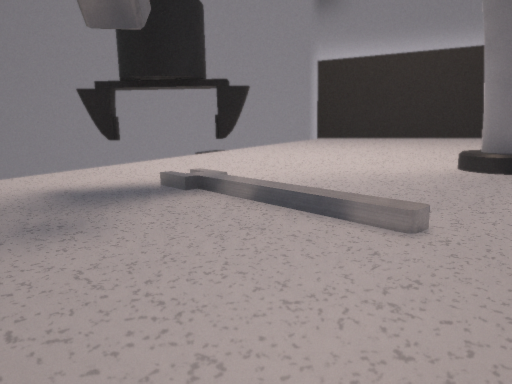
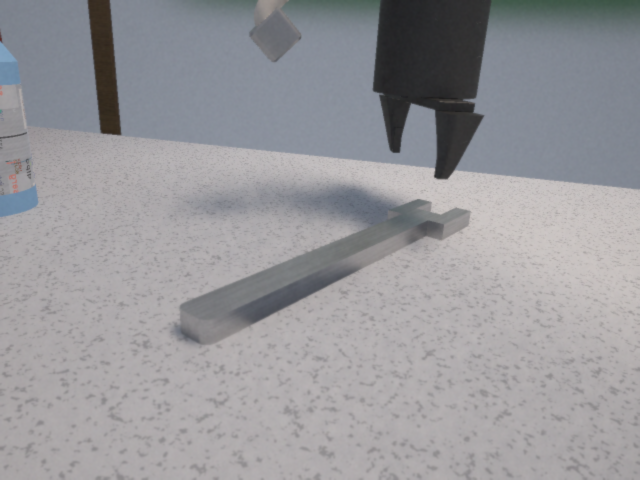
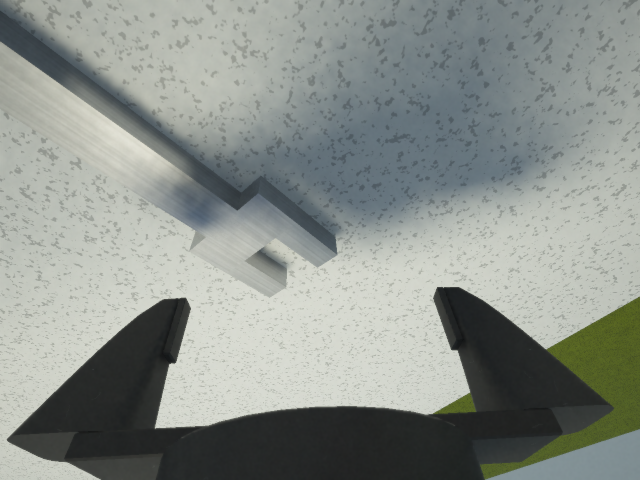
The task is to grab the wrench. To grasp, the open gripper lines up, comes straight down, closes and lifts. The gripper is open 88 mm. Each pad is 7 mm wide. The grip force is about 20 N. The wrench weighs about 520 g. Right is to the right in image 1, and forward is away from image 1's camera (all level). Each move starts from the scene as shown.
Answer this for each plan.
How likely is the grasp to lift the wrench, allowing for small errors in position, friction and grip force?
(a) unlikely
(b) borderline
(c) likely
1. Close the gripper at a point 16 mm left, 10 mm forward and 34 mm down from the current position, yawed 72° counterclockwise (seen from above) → a
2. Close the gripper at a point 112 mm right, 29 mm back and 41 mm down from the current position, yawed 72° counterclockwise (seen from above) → a
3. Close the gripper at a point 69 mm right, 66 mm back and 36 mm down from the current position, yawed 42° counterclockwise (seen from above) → c
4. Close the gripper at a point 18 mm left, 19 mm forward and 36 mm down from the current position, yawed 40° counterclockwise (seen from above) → a
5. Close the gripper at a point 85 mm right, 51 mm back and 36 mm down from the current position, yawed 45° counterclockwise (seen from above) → c
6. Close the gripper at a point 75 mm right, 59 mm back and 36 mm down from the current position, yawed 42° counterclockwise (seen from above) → c
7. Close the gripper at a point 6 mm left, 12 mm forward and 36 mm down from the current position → a
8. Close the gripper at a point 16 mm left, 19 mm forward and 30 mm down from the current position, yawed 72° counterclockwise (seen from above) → a
